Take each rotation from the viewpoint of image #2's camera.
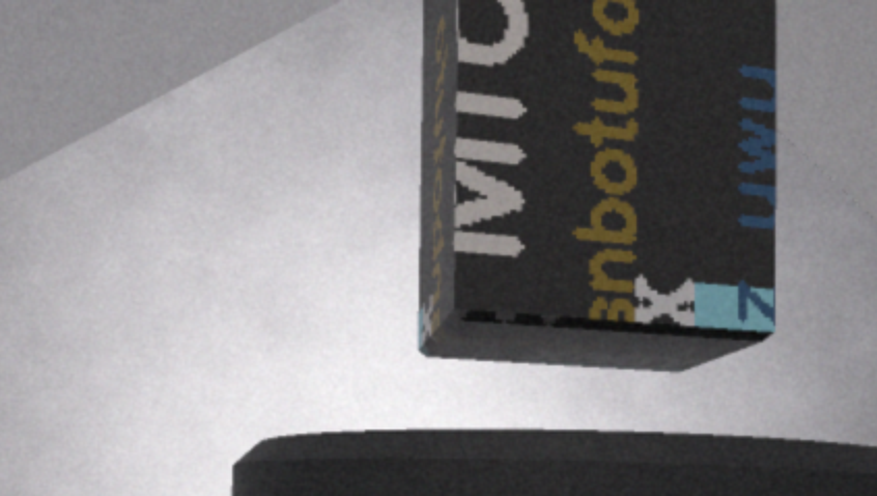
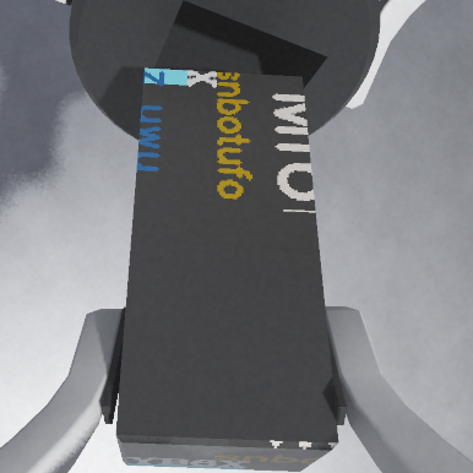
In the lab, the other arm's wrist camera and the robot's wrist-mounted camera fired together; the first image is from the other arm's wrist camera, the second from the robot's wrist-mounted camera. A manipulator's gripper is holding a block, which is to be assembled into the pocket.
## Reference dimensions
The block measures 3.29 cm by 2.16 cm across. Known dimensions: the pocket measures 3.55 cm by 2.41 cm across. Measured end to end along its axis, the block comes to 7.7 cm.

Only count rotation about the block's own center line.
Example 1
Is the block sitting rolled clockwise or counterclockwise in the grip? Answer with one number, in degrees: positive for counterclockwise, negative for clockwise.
-6.6
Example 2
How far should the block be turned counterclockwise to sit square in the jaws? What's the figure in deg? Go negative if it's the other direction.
6.6
